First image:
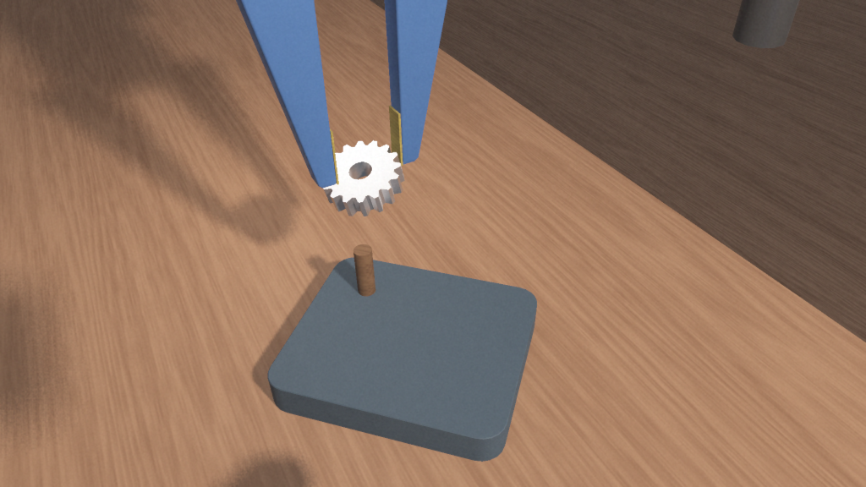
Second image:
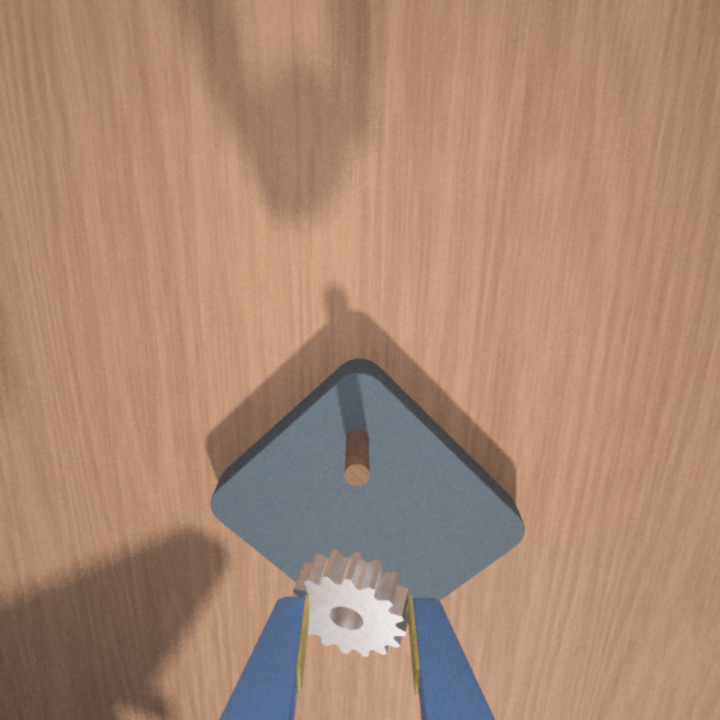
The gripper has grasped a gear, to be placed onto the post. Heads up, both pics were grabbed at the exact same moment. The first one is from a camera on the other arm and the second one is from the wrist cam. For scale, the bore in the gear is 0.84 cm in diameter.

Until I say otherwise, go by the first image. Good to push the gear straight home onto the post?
Not yet. Tilt the gear's rear end 10° right and 15° away from the camera, pivoting on its leading end. Shift the gear 3.5 mm left and 9.4 mm away from the camera. Then push it straight on.

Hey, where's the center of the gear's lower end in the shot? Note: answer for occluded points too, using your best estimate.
(365,185)

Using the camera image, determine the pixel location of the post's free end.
(362,249)

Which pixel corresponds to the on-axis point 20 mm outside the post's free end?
(358,209)

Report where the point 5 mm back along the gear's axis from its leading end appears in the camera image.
(362,175)

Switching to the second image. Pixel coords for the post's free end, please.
(357,475)

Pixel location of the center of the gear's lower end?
(354,590)

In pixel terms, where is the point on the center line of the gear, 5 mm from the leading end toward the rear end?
(349,608)

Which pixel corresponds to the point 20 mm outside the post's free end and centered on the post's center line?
(356,515)

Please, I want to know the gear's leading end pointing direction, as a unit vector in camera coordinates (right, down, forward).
[0.25, -0.51, 0.82]

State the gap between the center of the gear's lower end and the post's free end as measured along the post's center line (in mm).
37.0 mm

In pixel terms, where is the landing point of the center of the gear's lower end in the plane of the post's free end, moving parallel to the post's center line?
(356,503)

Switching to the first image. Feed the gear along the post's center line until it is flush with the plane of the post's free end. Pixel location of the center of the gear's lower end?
(372,263)
